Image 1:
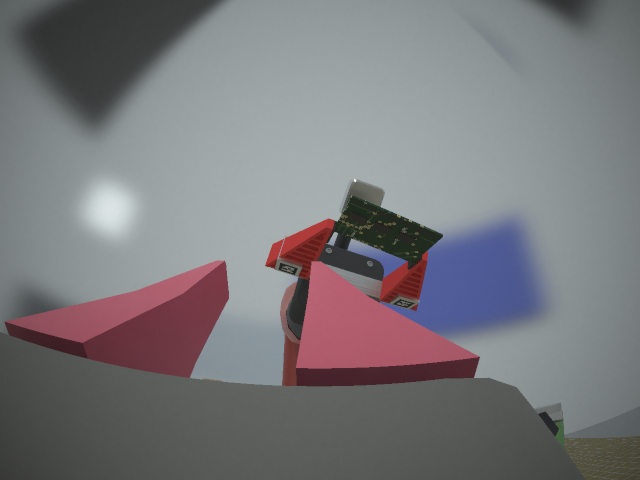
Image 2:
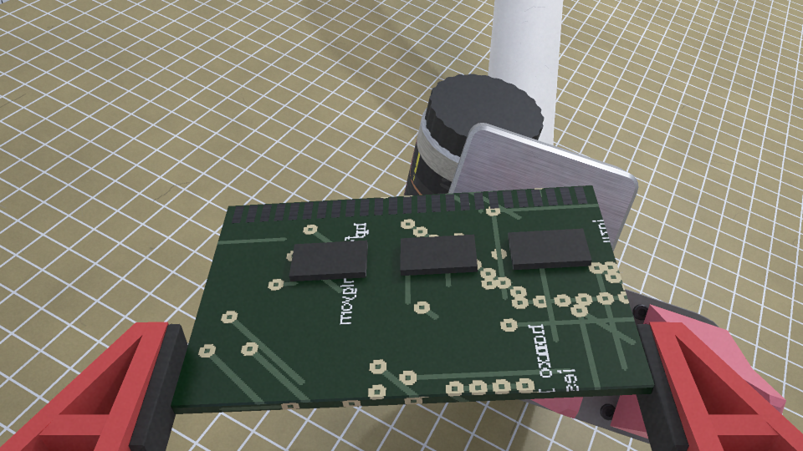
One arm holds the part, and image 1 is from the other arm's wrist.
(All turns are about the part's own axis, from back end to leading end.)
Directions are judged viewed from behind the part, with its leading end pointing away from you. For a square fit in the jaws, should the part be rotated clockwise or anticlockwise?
clockwise
